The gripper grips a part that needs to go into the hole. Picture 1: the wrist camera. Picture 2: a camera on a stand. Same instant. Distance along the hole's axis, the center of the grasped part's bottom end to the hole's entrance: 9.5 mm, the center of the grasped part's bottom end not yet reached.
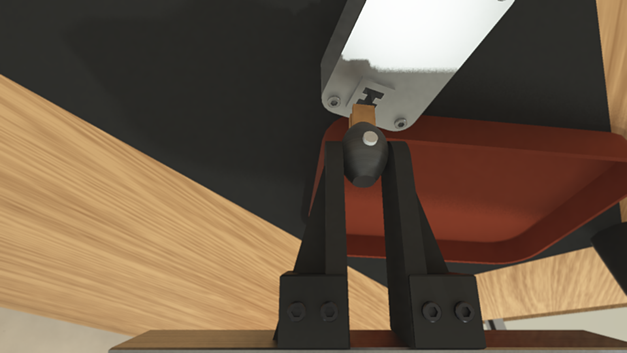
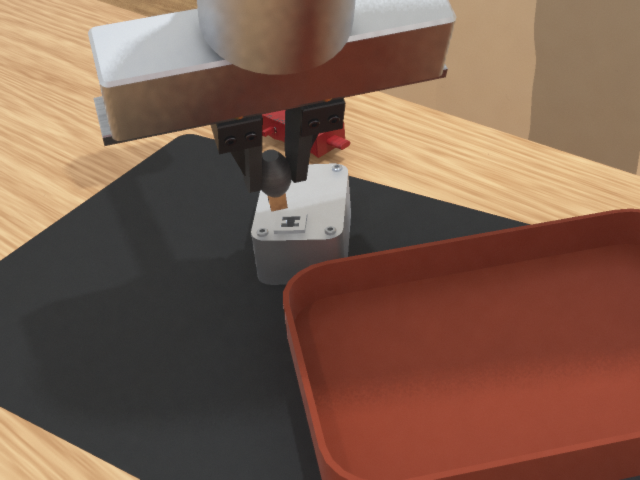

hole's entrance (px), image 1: (369,99)
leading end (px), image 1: (361,111)
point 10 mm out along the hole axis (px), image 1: (373,115)
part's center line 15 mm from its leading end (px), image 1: (362,145)
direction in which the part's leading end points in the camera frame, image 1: [0.06, -0.85, 0.52]
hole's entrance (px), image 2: (290,221)
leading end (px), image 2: (278,204)
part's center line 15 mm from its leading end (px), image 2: (274,179)
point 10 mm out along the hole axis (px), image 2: (288,203)
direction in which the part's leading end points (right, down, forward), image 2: [0.08, 0.69, 0.72]
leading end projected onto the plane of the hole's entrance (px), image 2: (280,222)
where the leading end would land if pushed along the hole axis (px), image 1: (358,96)

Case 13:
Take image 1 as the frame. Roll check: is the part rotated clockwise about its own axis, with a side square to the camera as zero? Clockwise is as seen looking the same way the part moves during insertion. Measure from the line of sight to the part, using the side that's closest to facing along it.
yes

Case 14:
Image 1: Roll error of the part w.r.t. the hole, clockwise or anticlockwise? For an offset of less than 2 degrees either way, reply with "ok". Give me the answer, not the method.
anticlockwise

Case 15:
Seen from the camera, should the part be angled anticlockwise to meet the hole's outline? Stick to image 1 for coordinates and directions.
No

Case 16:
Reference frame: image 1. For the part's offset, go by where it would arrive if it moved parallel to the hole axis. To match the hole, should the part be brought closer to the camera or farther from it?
Farther

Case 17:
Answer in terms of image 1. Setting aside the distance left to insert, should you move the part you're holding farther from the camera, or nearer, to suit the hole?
Farther

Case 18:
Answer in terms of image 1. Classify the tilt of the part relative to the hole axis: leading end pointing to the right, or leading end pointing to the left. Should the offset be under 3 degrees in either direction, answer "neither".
right

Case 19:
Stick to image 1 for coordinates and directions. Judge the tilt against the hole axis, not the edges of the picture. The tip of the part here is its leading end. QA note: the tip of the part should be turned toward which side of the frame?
Left

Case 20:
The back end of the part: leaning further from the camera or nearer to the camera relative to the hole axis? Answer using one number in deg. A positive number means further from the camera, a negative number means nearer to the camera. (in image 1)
9
